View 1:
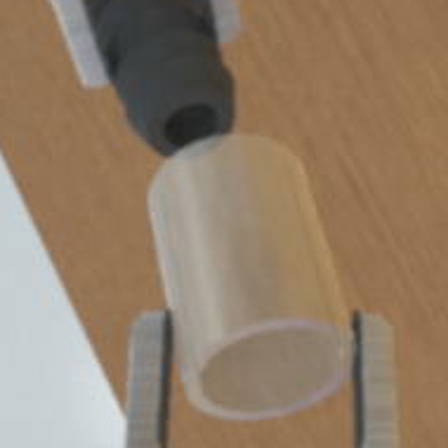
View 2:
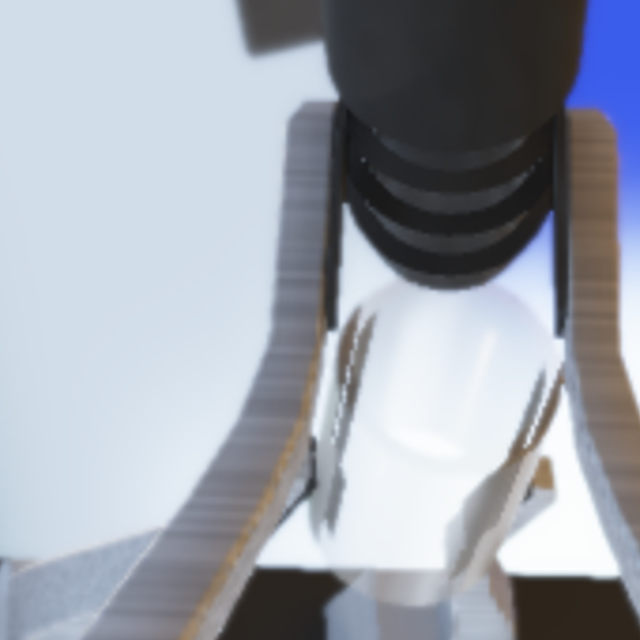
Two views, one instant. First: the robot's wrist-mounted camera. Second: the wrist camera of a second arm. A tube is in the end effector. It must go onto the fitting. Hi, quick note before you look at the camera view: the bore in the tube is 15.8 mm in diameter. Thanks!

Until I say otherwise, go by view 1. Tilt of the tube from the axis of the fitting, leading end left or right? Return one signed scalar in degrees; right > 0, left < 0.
+7

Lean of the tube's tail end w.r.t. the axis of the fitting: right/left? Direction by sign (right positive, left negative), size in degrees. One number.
-7

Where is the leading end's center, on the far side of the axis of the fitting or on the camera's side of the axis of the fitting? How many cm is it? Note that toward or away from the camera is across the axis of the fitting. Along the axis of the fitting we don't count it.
camera's side, 0.38 cm

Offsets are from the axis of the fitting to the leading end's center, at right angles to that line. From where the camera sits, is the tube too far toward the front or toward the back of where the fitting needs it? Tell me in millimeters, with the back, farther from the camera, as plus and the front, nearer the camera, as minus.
-3.8 mm
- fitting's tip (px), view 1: [191, 126]
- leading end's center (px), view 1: [226, 188]
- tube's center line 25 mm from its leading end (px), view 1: [268, 358]
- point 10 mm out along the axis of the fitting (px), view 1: [214, 179]
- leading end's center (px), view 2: [450, 368]
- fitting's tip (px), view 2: [448, 223]
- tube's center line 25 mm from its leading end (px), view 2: [410, 499]
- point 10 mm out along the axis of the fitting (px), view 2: [446, 292]
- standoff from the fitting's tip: 1.55 cm
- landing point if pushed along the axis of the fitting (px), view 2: [453, 267]
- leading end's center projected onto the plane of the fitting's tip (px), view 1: [189, 104]
